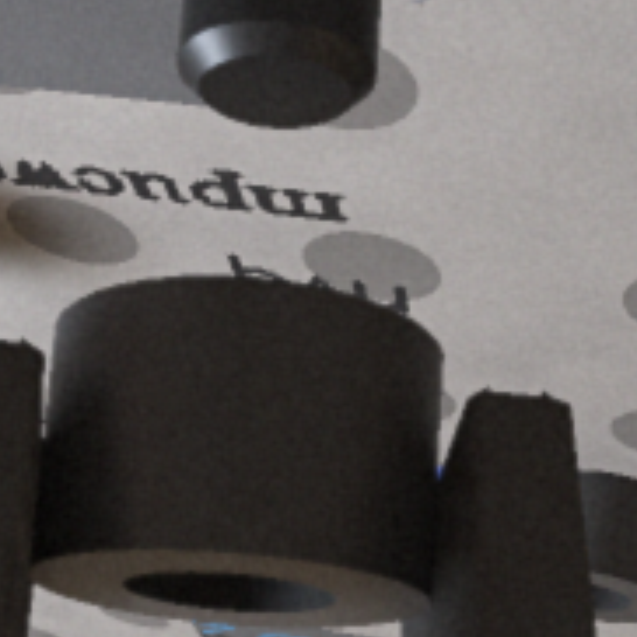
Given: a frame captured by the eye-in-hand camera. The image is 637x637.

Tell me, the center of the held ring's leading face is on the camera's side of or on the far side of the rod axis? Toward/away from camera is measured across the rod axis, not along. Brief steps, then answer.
Leading end at [249, 345], rod at [274, 93]
Gap along the axis ≈ 14.0 mm
Pushed straight on, it lands at [264, 150]
Its miss has a component of 57.5 px away from the camera
Scale that way ≈ 6.92 px/mm
Offset = 57.5 / 6.92 = 8.3 mm
Answer: far side
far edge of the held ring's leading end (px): [245, 401]
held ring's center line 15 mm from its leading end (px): [232, 567]
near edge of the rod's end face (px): [278, 55]
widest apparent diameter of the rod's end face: 155 px
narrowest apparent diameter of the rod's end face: 73 px
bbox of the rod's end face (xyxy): [198, 54, 352, 129]
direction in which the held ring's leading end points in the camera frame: [0.07, -0.97, 0.22]
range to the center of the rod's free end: 10.8 cm
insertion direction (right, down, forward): [0.07, -0.97, 0.22]
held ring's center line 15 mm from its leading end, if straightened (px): [232, 567]
